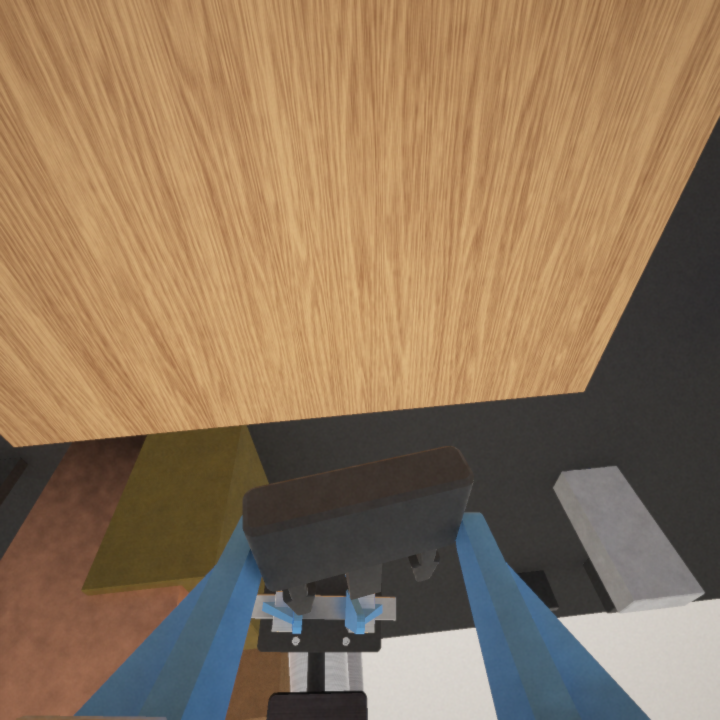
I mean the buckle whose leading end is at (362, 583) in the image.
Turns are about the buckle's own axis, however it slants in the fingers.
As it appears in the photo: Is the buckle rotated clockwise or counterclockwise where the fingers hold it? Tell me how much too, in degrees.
counterclockwise, 14.6°
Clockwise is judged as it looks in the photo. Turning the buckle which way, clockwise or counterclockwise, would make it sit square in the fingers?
clockwise
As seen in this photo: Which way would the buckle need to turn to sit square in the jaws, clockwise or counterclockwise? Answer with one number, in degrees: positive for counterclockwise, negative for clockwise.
-14.6
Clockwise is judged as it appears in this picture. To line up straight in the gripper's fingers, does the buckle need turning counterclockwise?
no
